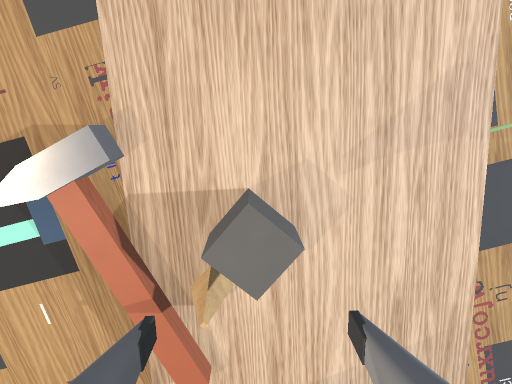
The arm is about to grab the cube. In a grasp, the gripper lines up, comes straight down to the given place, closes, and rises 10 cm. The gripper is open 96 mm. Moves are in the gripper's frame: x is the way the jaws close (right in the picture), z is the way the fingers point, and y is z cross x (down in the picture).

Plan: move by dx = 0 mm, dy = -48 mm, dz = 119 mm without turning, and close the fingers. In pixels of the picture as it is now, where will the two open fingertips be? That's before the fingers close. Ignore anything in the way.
[191, 186] and [306, 184]

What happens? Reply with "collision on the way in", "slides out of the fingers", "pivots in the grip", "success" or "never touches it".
slides out of the fingers
